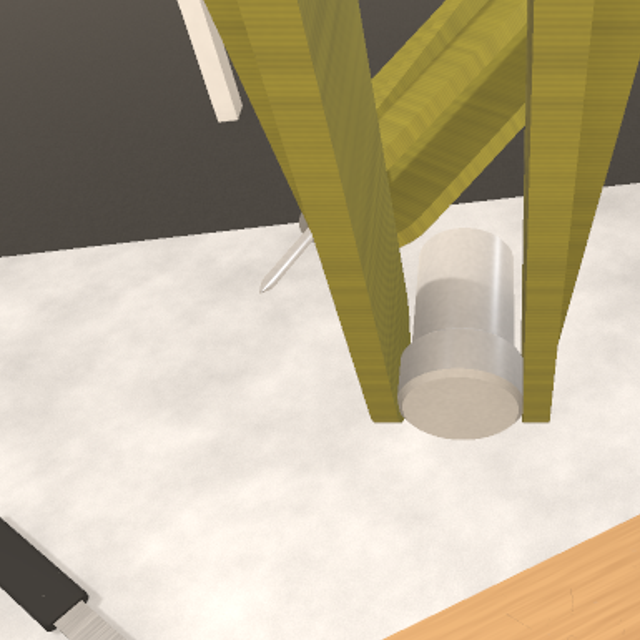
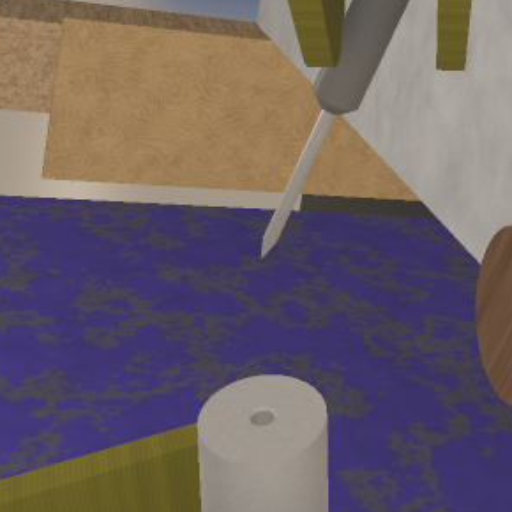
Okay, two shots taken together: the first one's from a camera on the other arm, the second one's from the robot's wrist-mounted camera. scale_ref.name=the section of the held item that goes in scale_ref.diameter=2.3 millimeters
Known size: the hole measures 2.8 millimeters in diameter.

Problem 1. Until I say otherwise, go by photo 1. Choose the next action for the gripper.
Swing the held item's rear end 13° left and 20° towards the camera, pivoting on its tip. Move the held item 33 mm right and 16 mm towards the camera. Then slide it straight in.
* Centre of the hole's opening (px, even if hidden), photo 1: (466, 261)
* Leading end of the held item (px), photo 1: (260, 292)
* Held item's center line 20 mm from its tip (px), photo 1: (300, 245)
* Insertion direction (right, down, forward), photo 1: [0.00, 0.81, -0.59]
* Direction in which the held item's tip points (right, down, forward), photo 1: [-0.14, 0.51, -0.84]
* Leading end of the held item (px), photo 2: (261, 257)
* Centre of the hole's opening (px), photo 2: (262, 416)
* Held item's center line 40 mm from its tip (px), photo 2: (363, 38)
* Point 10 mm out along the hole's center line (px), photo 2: (260, 343)
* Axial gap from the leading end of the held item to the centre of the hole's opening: 0 mm
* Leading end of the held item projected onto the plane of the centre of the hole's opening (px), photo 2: (261, 258)
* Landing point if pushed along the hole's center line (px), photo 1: (259, 293)
